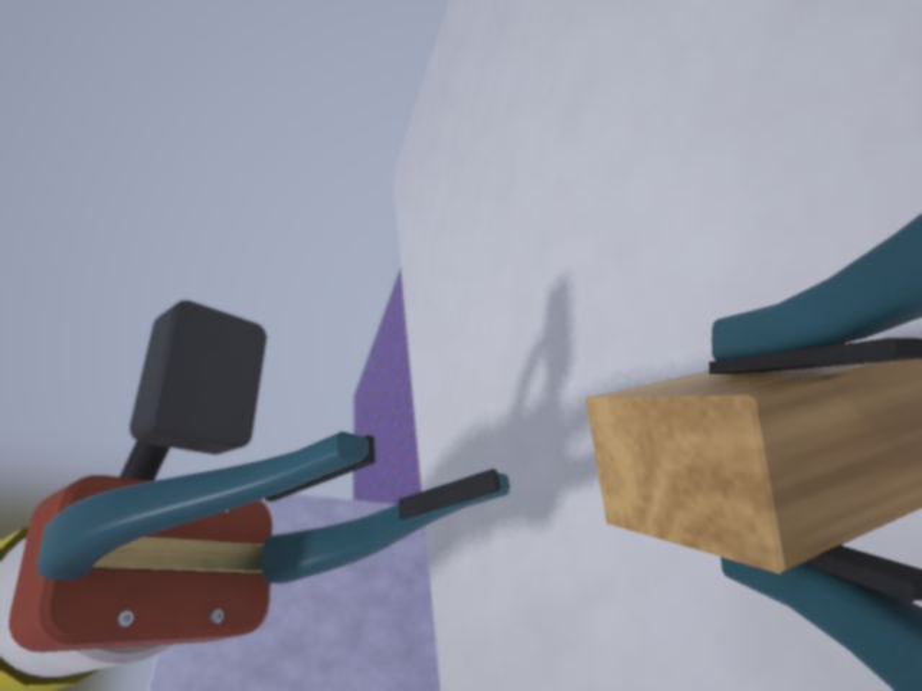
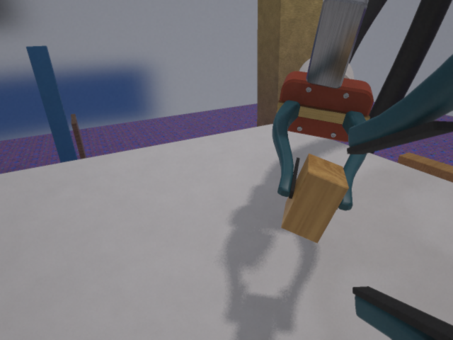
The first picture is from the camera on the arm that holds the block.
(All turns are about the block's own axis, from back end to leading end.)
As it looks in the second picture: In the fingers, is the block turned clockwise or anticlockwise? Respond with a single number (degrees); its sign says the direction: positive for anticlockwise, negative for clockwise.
-11
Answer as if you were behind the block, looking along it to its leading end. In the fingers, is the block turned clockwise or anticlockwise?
Anticlockwise
